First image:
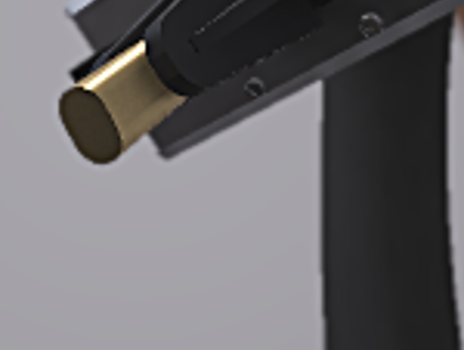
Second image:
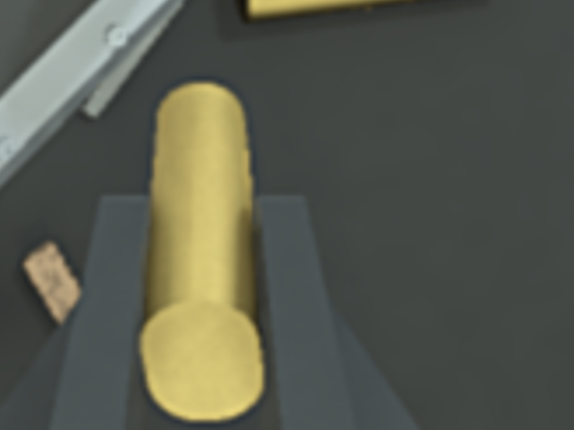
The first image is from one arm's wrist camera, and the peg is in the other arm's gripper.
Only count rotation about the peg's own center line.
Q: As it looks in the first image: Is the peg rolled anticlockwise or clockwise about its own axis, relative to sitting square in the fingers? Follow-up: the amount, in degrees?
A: clockwise, 7°

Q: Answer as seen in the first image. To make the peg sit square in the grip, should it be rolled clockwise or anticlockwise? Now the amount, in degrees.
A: anticlockwise, 7°

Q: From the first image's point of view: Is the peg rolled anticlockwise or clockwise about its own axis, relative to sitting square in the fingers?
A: clockwise

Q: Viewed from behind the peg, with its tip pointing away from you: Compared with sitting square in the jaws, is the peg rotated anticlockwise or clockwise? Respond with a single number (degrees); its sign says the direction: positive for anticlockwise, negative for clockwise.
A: 7
